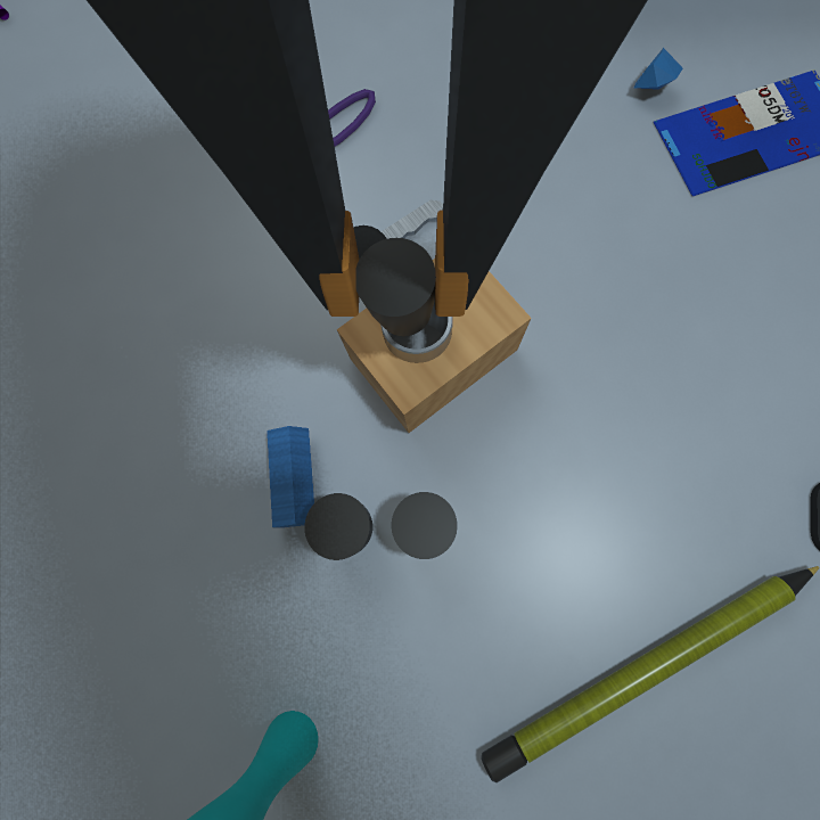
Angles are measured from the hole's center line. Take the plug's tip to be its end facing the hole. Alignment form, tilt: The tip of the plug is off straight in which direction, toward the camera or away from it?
The tip is off straight by 6° away from the camera.
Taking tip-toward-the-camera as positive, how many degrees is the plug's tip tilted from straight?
-6 degrees
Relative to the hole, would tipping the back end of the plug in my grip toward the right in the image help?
Yes
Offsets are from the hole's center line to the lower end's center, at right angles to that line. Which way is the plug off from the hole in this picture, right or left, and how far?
Left, 3.5 mm
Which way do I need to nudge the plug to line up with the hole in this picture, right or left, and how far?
Right, 3.5 mm
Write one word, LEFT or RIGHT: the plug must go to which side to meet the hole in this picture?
RIGHT
